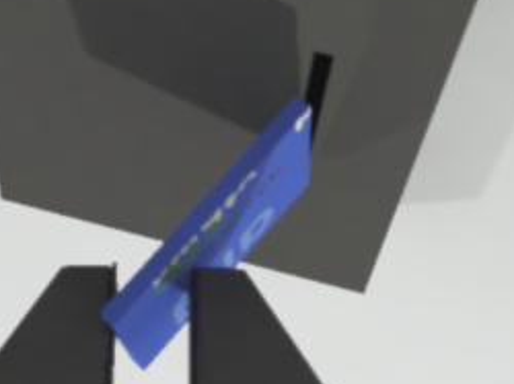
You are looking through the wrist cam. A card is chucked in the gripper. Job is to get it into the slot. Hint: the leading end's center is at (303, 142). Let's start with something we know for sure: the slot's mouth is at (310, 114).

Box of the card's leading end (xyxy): [296, 95, 311, 182]
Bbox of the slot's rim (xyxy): [289, 50, 334, 169]
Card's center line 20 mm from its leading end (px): (194, 265)
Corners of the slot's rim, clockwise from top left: (313, 50), (334, 55), (306, 169), (289, 164)
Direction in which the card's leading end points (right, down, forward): [0.67, -0.69, 0.28]
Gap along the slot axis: 5.3 mm
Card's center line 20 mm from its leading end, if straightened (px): (268, 287)
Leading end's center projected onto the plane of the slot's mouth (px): (311, 108)
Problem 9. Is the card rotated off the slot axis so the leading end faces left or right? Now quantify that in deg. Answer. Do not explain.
26° right
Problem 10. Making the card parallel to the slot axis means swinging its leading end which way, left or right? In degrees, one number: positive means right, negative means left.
-26
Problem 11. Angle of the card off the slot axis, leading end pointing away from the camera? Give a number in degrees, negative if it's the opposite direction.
-15
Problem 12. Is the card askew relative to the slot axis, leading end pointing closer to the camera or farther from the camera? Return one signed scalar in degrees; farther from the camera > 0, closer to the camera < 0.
-15
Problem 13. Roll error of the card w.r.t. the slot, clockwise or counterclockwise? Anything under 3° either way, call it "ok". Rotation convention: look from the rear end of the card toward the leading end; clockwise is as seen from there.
ok
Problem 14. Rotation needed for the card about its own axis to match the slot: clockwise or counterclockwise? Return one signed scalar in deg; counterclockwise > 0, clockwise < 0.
-2
